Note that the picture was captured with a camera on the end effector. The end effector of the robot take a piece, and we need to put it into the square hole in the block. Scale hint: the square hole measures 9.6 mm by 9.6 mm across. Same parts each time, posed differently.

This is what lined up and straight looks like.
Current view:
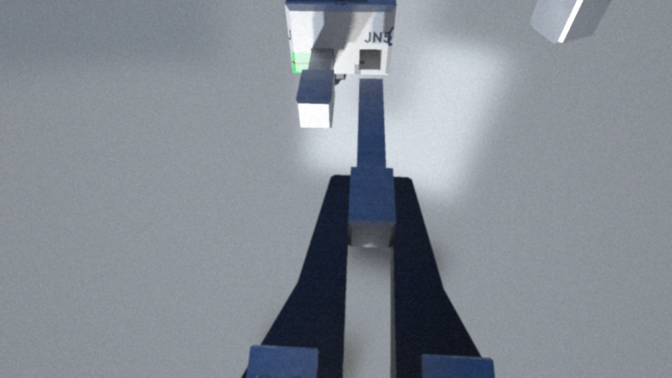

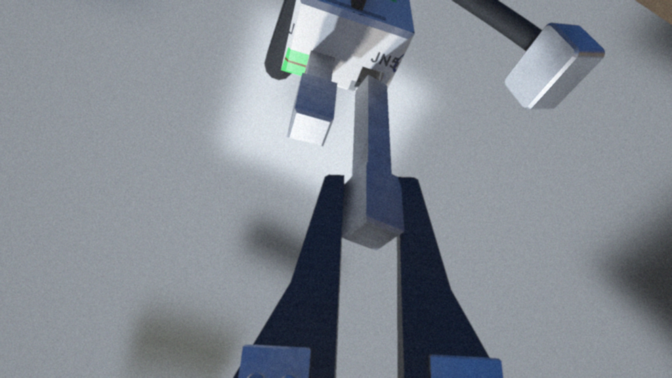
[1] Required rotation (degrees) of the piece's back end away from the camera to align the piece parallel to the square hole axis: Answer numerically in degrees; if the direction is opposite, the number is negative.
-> -0.7

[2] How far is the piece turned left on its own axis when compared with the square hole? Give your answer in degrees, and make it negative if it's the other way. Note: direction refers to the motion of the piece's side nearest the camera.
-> -13.9

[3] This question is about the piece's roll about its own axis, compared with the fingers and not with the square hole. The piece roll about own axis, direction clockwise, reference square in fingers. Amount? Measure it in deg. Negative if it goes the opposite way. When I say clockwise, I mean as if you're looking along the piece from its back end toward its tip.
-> 31.8

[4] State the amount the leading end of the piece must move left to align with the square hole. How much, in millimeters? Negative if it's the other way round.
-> 0.6
